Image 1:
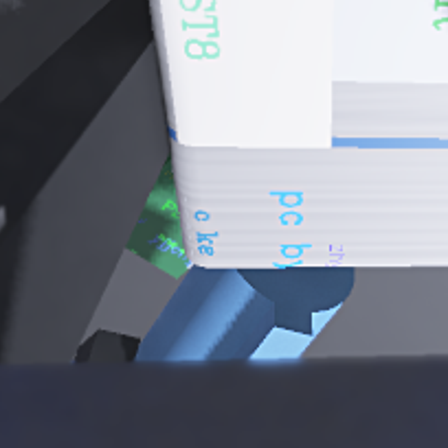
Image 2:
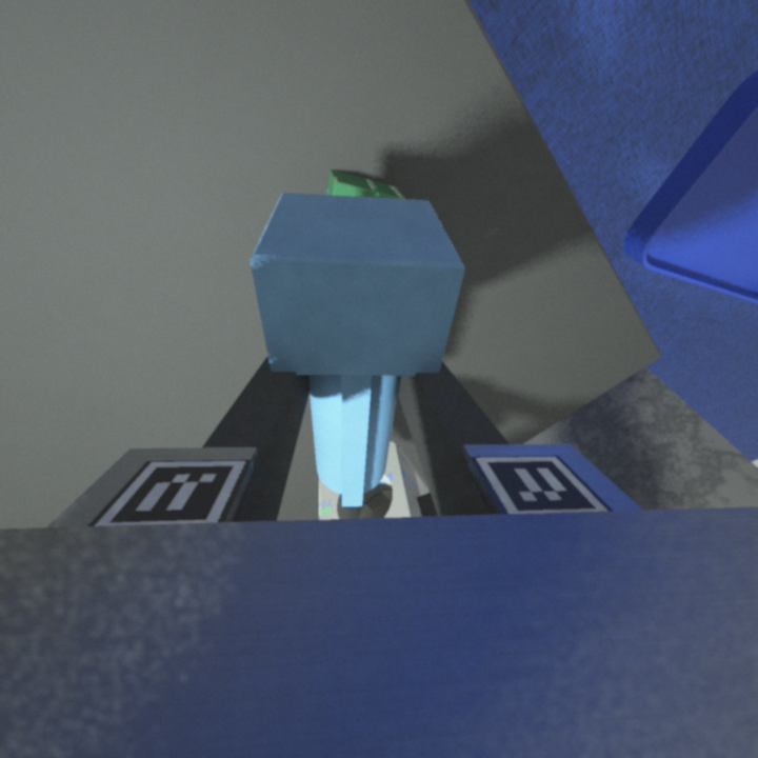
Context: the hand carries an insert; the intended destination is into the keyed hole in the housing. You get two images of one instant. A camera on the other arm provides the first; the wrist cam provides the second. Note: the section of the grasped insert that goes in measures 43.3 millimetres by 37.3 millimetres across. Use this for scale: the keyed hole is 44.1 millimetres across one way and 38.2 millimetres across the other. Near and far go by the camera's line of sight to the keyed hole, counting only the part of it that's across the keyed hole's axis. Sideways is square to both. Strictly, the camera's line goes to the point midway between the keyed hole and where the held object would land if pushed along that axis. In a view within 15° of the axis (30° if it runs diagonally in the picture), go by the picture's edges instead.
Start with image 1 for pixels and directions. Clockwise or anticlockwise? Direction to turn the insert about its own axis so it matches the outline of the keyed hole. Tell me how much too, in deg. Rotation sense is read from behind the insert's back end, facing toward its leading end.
Anticlockwise, 5 degrees
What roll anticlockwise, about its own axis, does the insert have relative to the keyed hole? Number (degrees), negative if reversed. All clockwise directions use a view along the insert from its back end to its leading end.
-5
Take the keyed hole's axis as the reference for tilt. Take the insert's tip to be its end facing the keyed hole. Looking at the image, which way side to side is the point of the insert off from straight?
Right
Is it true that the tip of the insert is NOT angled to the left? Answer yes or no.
yes
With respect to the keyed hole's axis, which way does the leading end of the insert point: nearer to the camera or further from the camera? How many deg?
Further, 1 degree
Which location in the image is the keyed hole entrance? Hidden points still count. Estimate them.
(337,140)
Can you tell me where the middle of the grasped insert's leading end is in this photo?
(291,249)
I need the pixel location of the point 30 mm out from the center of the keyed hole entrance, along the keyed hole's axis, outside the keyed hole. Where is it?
(334,232)
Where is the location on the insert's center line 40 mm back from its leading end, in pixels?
(223,341)
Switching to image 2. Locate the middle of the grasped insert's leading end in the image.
(351,463)
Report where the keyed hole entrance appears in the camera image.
(364,499)
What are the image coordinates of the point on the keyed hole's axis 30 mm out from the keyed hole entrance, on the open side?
(340,476)
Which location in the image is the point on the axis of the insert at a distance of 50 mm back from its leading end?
(353,398)
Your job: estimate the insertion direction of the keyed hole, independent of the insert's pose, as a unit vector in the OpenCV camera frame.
[0.42, 0.64, 0.64]
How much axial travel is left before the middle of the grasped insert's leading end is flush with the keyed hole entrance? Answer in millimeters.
36 mm
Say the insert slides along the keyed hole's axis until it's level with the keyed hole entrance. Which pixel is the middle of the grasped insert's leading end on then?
(379,492)
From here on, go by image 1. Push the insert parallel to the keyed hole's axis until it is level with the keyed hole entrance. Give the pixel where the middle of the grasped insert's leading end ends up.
(289,138)
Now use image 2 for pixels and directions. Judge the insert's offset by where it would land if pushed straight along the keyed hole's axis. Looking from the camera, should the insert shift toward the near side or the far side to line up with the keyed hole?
Far side
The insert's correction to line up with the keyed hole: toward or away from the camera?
Away
